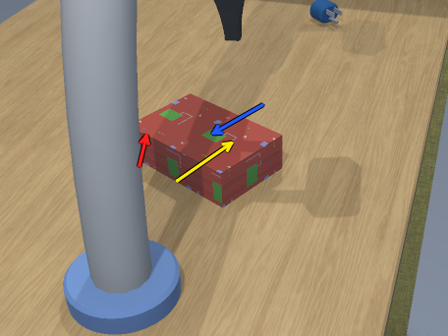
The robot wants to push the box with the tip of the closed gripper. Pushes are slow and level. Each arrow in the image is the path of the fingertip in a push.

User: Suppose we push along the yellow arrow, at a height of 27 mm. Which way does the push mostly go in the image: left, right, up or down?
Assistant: right

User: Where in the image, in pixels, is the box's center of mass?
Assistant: (205, 146)

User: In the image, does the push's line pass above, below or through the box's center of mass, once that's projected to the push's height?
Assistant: Below it

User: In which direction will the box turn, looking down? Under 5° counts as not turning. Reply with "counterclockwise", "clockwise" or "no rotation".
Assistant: counterclockwise
